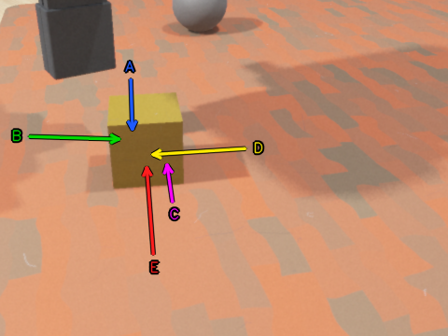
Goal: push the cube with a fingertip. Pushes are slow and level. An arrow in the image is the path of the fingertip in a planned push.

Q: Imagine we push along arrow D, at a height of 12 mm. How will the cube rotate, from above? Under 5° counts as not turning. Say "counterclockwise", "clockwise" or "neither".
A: clockwise

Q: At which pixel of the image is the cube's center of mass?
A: (145, 139)

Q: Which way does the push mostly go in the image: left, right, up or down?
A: left

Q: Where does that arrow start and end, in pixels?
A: From (245, 148) to (152, 154)
